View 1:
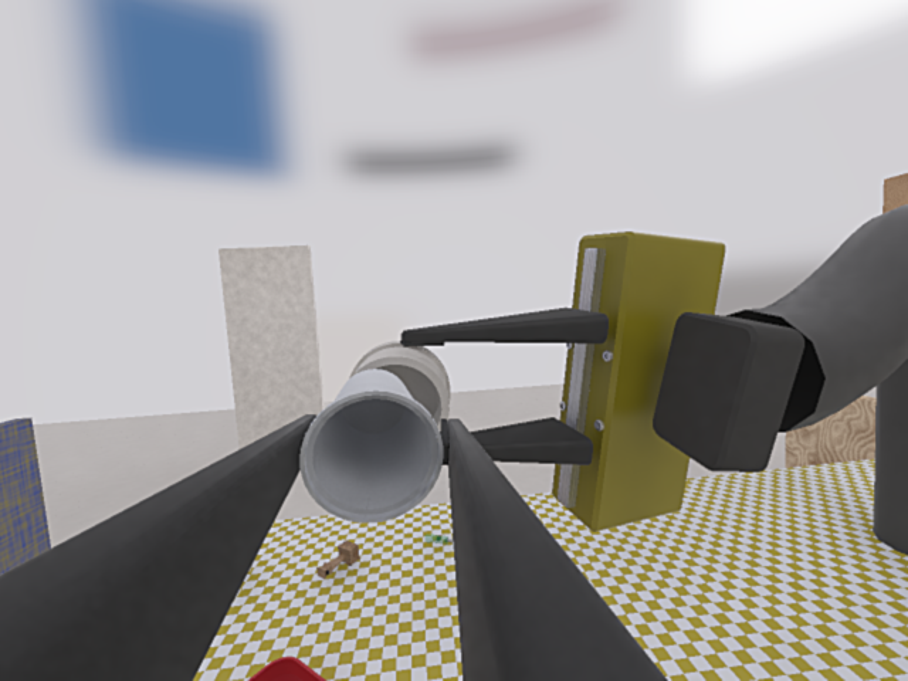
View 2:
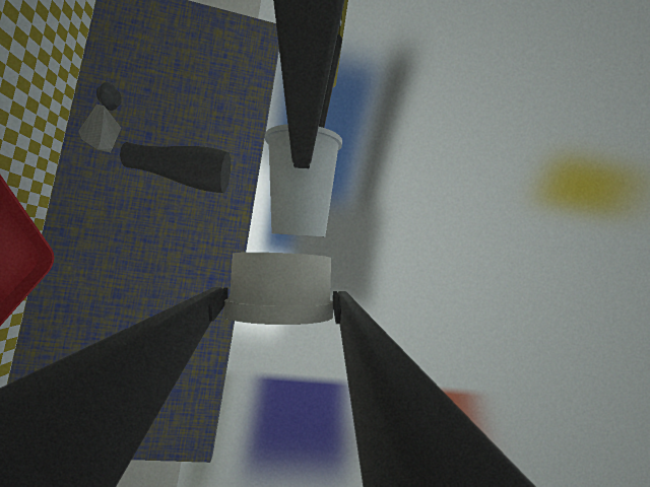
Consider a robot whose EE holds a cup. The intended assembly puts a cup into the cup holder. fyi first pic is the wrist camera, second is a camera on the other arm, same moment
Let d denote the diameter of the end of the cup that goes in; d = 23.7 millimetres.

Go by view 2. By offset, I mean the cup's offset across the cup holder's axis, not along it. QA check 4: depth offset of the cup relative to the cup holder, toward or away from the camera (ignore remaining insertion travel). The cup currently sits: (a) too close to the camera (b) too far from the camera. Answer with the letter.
b

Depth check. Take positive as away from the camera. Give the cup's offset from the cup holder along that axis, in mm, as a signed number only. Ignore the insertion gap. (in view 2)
+6.4

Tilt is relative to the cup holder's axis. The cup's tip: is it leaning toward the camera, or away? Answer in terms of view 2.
away

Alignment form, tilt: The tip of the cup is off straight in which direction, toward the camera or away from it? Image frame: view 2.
The tip is off straight by 8° away from the camera.

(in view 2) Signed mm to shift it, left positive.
6.2 mm

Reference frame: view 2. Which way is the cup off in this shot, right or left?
It's off to the right.

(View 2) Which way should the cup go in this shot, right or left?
It should go left.
